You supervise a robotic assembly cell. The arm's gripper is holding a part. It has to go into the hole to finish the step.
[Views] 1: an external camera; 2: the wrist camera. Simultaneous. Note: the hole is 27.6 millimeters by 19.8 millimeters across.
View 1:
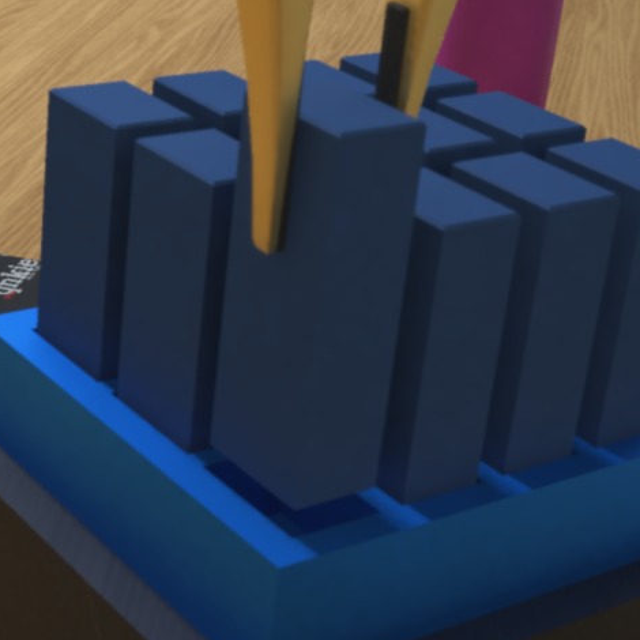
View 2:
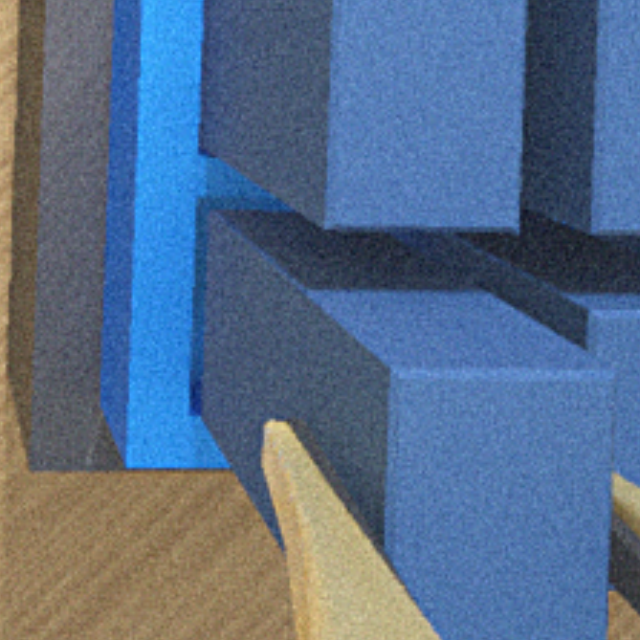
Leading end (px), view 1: (290, 468)
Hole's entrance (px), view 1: (290, 489)
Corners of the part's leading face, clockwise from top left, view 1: (214, 447), (287, 429), (369, 489), (294, 510)
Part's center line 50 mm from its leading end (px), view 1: (322, 208)
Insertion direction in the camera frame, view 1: [-0.08, 0.91, 0.40]
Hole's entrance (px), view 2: (269, 307)
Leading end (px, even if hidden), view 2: (275, 313)
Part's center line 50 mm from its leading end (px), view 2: (417, 456)
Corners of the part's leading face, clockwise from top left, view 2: (212, 213), (345, 215), (338, 413), (205, 412)
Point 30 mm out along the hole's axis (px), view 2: (340, 376)
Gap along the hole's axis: 4.3 mm
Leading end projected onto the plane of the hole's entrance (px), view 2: (267, 305)
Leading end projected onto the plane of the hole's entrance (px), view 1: (288, 489)
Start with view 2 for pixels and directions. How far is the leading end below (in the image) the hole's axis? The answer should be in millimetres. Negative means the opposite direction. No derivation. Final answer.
-0.2
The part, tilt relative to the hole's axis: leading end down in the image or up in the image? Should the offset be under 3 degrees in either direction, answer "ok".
ok
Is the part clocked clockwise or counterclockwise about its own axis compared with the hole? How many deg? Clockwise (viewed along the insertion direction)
0 degrees
